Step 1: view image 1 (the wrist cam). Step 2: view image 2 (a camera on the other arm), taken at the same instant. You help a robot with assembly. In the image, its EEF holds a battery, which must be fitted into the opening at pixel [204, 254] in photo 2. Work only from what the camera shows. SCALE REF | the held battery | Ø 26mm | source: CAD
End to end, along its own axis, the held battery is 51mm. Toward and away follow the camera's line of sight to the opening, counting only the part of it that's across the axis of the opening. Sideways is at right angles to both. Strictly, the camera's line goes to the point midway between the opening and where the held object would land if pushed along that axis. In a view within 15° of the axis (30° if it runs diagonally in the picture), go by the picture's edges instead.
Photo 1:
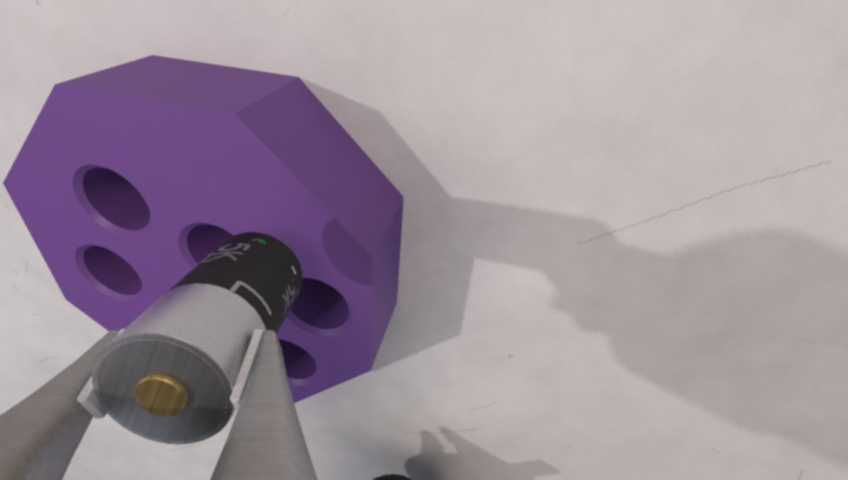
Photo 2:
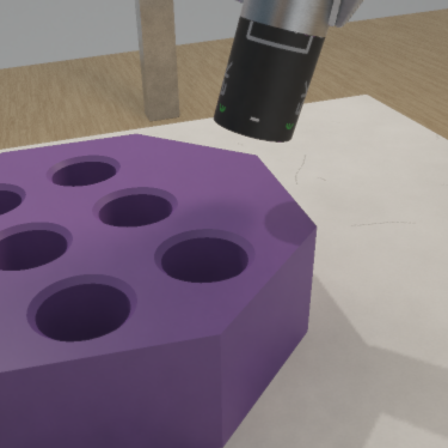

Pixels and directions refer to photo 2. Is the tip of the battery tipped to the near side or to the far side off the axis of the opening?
near side

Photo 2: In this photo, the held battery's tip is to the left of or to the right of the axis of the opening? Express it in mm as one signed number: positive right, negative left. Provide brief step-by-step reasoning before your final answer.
Tip at [251, 129], opening at [204, 254]
Gap along the axis ≈ 25.6 mm
Pushed straight in, it lands at [250, 200]
Its miss has a component of 46.7 px right
Scale that way ≈ 3.11 px/mm
Offset = 46.7 / 3.11 = 15.0 mm
So: 15.0

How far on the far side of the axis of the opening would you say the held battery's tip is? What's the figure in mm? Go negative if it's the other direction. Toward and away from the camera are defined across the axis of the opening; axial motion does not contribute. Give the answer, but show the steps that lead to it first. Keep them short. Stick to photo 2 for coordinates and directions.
Photo 2: tip at [251, 129], opening at [204, 254]
Photo 1: tip at [258, 273], opening at [314, 308]
Let g be the gap along the axis, d the offset away from photo 2's camera, and s the offset to the right in photo 2
s ≈ 15.0 mm
In photo 2 it looks 39.5 mm out along the axis: 0.85 g + 0.53 d - 0.03 s = 39.5
In photo 1 it looks -0.9 mm out along the axis: 0.77 g - 0.37 d - 0.52 s = -0.9
Solving: g = 25.5 mm, d = 34.5 mm
So: 34.5
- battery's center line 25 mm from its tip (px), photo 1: [221, 319]
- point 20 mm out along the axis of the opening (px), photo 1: [291, 347]
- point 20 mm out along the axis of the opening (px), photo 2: [202, 194]
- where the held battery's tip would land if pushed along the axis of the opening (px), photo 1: [297, 226]
